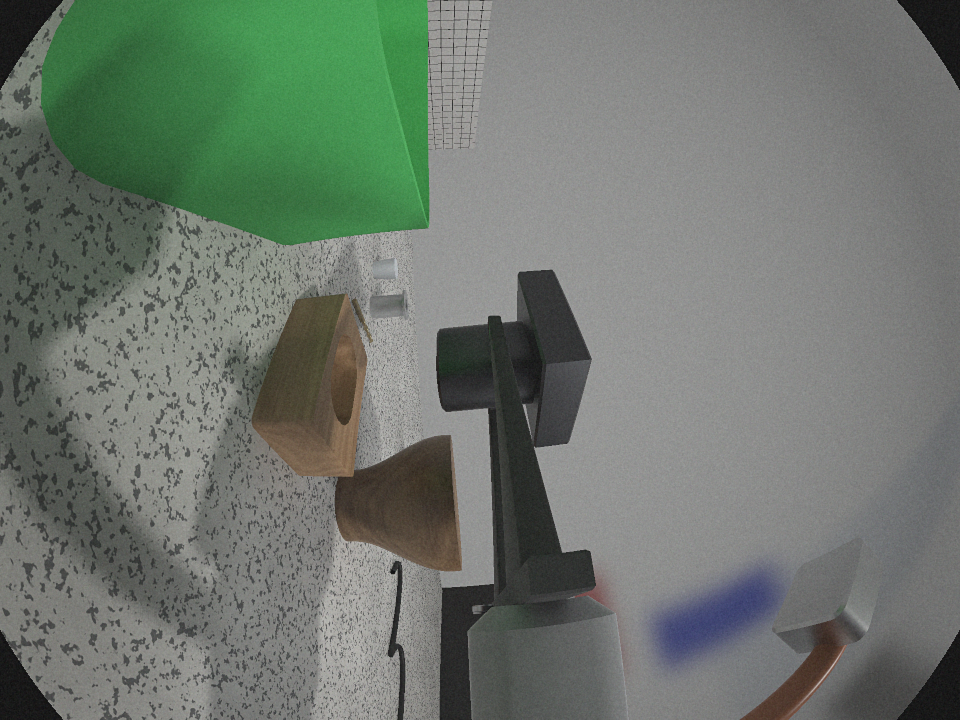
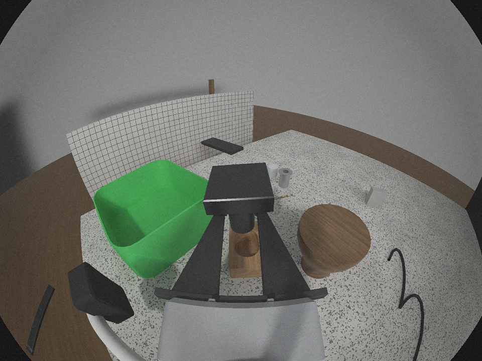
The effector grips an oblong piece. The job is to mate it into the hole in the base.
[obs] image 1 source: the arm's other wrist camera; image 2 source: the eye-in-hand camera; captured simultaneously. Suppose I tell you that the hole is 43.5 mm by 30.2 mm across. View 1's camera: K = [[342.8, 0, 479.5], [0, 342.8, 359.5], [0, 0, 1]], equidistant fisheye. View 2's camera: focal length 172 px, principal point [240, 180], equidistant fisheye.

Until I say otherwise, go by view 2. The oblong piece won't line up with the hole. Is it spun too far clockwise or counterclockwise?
It's spun 2.1° too far clockwise.
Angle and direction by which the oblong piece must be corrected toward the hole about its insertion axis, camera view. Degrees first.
2.1° counterclockwise
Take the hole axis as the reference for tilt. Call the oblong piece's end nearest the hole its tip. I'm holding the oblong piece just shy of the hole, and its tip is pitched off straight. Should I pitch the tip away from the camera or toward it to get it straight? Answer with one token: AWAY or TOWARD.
TOWARD
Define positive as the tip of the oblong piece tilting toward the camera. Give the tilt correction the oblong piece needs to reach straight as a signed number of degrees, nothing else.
1.5
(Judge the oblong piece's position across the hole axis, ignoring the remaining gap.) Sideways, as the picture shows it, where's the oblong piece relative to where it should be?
Too far left
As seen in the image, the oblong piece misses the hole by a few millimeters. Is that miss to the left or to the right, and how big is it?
To the left, 5 mm
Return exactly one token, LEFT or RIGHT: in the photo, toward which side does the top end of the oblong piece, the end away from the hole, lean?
LEFT
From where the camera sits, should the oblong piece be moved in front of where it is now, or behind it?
behind
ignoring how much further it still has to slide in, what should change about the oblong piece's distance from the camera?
make it farther
